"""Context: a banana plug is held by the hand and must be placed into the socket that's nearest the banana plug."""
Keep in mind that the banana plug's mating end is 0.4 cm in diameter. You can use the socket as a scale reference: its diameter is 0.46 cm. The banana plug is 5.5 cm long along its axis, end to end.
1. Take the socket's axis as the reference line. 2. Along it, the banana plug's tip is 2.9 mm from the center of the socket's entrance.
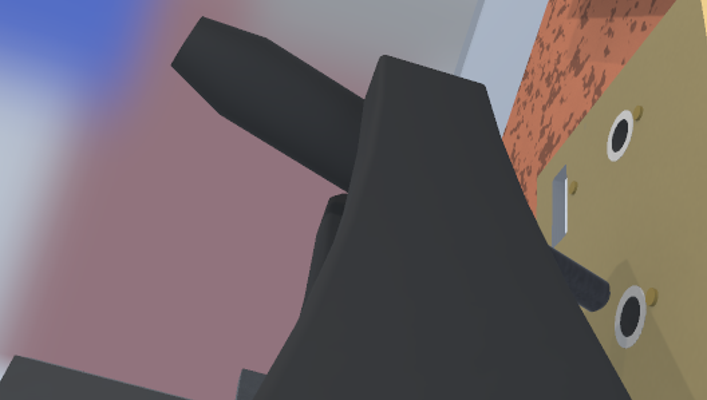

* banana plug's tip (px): (602, 298)
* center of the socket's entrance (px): (630, 316)
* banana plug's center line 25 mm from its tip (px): (422, 187)
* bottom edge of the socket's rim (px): (625, 337)
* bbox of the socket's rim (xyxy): [620, 296, 640, 337]
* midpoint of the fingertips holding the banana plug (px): (397, 160)
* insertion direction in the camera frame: [0.95, 0.28, 0.09]
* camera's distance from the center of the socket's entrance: 10.6 cm

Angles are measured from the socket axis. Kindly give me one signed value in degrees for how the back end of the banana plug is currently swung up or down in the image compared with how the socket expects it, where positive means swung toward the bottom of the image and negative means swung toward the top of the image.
-15°

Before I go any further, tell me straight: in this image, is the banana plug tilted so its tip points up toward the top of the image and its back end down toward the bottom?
No

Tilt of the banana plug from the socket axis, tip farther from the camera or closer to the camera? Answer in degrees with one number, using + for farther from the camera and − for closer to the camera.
6

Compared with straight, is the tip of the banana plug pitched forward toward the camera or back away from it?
The tip is pitched back away from the camera.
